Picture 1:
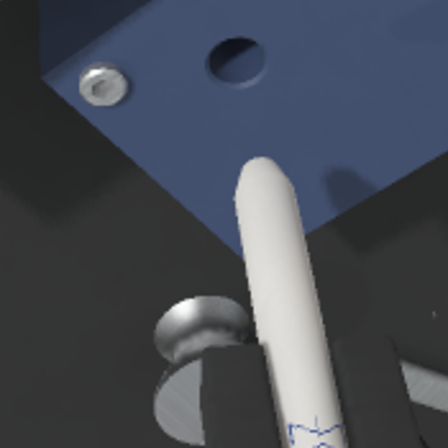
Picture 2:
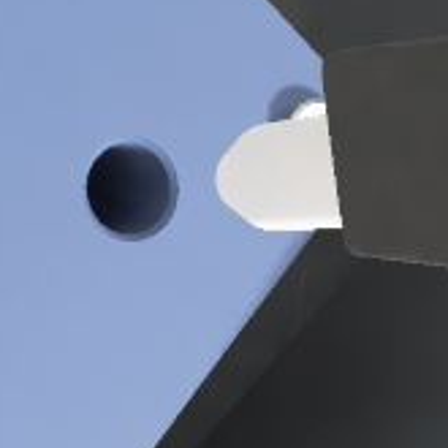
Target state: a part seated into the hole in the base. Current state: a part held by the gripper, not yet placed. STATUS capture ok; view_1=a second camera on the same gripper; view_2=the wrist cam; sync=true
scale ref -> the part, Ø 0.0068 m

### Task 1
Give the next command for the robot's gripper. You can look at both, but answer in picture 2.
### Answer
It's lined up and straight, so push it straight in.
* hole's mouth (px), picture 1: (237, 63)
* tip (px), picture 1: (260, 171)
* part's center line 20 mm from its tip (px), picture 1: (284, 300)
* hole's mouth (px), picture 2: (131, 188)
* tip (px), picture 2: (244, 179)
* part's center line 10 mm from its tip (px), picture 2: (317, 172)
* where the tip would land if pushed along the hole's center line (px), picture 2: (130, 190)
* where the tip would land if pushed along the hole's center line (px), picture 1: (238, 62)
